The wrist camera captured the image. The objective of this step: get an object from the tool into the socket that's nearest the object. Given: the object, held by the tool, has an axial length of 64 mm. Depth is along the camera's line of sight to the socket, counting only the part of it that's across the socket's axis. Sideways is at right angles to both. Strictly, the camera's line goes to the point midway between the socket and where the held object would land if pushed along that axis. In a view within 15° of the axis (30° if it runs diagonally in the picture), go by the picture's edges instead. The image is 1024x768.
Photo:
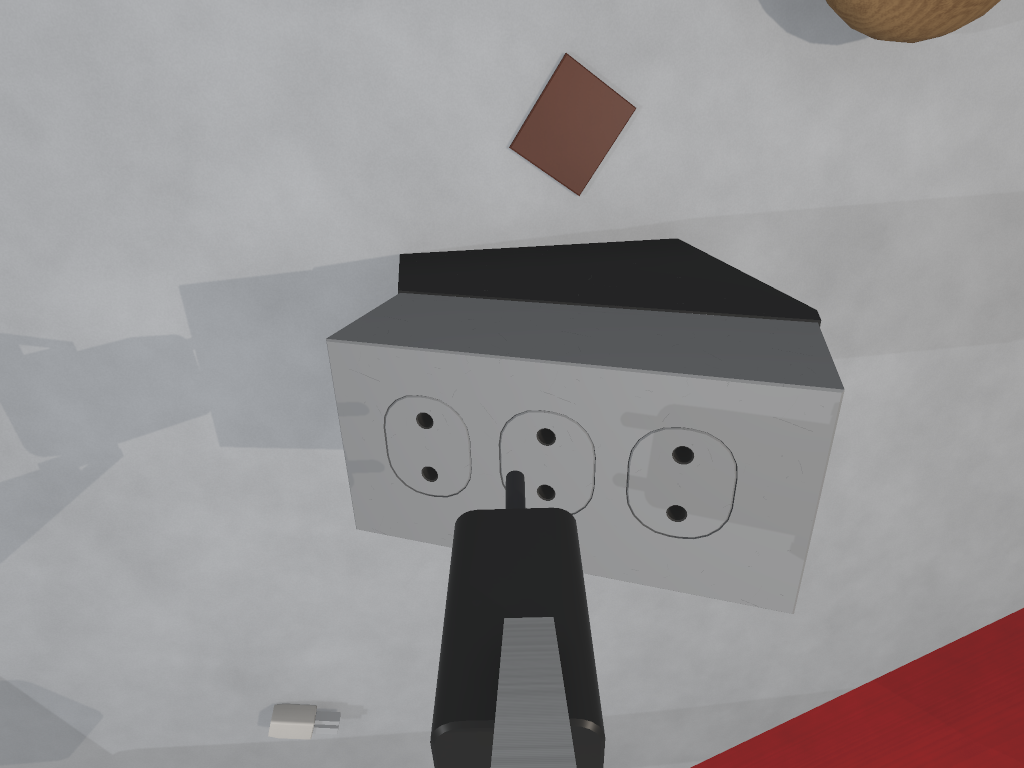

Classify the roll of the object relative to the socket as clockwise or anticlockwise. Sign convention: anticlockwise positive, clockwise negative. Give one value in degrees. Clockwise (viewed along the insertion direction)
0
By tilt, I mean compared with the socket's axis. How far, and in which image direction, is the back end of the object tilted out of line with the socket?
18° to the right
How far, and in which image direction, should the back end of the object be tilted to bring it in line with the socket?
18° to the left
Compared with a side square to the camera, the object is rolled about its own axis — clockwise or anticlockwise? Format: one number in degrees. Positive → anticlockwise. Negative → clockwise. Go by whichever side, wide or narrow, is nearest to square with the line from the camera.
+1
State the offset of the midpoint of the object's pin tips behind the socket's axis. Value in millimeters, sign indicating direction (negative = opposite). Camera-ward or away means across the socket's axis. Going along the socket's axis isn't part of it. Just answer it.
-6.9
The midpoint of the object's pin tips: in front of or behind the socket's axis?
in front
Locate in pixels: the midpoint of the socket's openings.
[546, 465]
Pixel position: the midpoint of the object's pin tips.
[516, 507]
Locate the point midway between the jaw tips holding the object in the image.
[531, 703]
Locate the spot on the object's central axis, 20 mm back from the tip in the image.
[517, 570]
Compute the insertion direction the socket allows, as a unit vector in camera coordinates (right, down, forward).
[0.30, -0.41, 0.86]
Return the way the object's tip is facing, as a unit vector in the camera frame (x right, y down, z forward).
[0.00, -0.49, 0.87]
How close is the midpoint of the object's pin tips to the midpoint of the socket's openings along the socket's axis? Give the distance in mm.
31.2 mm
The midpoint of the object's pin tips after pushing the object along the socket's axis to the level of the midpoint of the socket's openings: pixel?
[548, 444]
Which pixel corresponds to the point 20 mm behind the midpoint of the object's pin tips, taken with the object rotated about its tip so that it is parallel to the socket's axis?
[489, 562]
